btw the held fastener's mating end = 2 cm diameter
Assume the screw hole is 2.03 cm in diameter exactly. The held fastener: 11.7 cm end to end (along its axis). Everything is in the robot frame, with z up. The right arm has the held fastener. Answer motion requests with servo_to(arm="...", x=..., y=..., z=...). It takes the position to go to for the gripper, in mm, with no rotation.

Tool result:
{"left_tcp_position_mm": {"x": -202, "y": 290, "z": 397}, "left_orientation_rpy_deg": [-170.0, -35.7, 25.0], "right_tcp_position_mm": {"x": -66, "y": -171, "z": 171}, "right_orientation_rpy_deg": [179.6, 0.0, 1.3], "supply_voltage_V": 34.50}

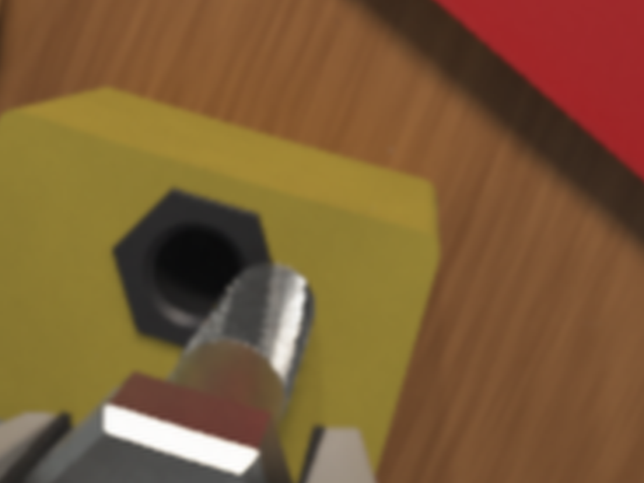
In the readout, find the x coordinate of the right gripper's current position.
-66 mm
